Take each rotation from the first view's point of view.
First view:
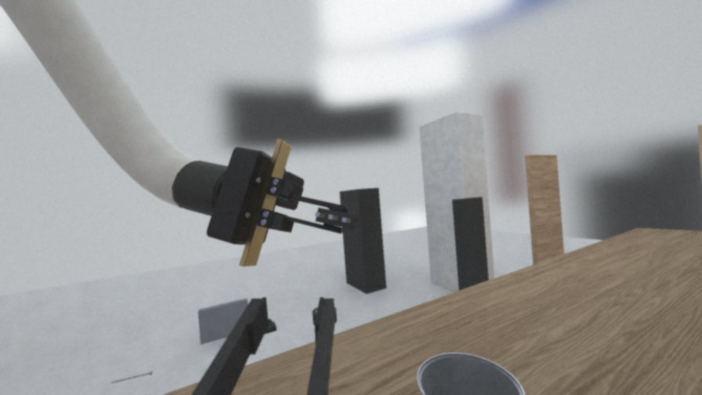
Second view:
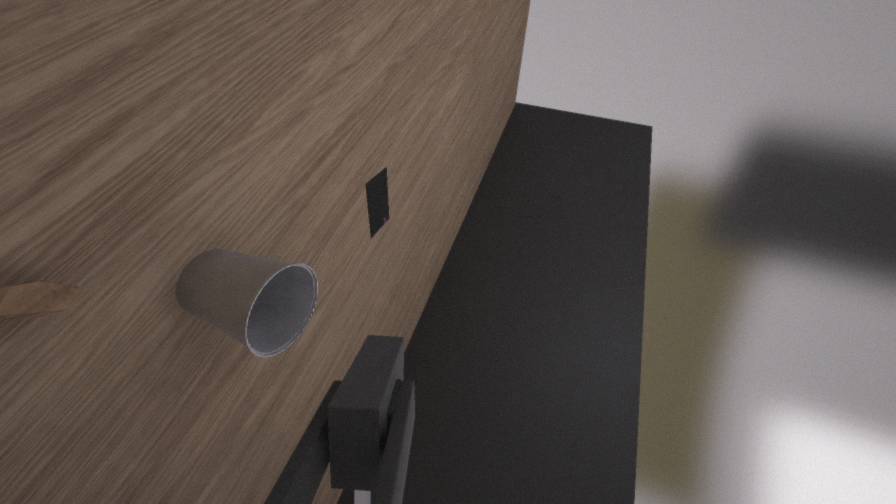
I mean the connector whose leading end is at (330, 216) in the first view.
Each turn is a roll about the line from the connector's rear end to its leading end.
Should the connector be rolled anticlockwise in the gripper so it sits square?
no
